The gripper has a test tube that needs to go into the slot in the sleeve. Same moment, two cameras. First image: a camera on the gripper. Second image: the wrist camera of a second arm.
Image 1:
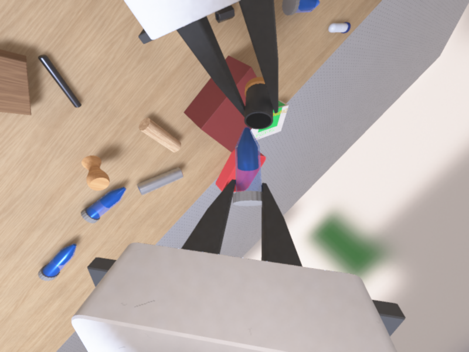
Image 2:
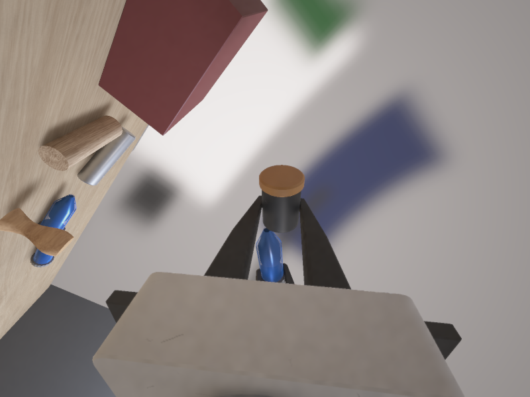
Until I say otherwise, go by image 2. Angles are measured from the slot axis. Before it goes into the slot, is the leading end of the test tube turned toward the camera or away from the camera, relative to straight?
toward
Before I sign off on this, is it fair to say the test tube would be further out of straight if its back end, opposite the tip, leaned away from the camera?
Yes
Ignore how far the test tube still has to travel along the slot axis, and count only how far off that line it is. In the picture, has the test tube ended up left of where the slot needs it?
Yes
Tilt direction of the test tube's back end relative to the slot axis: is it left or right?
right
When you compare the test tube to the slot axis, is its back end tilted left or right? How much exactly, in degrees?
right, 4°
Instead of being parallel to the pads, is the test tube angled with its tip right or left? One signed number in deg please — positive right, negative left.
-8
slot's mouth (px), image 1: [258, 121]
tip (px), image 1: [246, 128]
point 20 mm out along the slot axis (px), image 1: [257, 139]
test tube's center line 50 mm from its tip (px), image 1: [248, 178]
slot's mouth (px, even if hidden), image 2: [280, 220]
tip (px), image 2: [266, 229]
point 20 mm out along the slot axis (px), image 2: [279, 237]
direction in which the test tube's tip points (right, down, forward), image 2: [-0.08, -0.74, -0.66]
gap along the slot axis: 8.0 mm
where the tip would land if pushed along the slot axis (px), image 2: [266, 222]
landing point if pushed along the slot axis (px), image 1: [247, 121]
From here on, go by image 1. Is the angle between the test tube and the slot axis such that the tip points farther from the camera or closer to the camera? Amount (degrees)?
closer, 3°
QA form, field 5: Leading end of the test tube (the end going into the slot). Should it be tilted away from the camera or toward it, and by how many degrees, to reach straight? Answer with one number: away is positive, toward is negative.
3°
